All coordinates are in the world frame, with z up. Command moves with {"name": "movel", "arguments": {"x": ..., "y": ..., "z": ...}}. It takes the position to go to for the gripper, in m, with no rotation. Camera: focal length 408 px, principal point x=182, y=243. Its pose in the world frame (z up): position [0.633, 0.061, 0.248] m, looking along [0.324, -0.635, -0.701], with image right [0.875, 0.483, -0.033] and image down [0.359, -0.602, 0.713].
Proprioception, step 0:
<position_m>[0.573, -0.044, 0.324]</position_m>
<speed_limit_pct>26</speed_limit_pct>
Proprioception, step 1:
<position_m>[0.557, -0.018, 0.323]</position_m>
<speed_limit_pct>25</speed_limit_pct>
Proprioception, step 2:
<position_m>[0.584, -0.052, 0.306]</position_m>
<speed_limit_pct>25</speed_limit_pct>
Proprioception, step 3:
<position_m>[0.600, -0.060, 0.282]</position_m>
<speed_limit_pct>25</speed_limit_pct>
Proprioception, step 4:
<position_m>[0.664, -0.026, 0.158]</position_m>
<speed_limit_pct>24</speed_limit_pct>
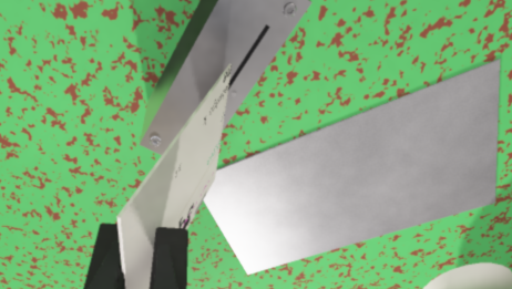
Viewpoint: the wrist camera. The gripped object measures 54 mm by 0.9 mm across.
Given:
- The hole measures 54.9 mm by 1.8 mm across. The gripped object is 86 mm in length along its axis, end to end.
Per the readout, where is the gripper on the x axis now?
0.664 m

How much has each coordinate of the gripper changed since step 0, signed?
[0.091, 0.018, -0.166]

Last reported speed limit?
24%
